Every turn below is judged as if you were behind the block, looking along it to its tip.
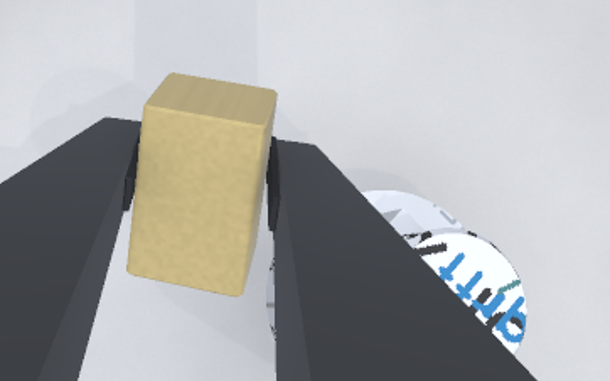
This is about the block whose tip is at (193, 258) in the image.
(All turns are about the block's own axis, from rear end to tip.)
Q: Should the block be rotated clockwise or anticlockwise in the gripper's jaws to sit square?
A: anticlockwise

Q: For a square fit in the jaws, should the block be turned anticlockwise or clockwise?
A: anticlockwise

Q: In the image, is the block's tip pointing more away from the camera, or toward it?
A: away
